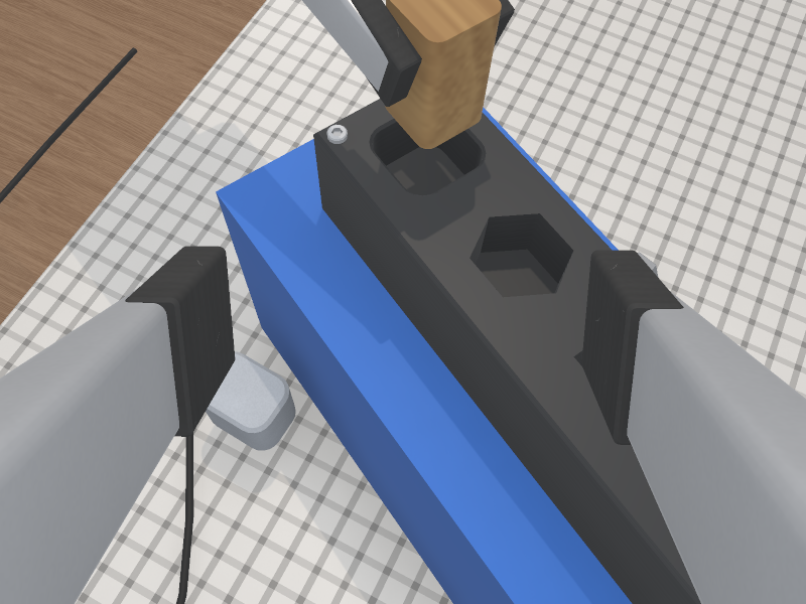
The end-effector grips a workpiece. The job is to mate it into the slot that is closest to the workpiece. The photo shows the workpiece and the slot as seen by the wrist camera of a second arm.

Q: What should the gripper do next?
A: It's lined up and straight, so guide it straight in.
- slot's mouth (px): (427, 147)
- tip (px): (432, 110)
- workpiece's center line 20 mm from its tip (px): (437, 60)
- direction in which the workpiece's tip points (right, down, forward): [-0.03, 0.43, 0.90]
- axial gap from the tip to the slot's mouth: 17.6 mm
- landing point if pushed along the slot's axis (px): (429, 147)
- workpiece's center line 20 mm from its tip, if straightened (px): (437, 60)
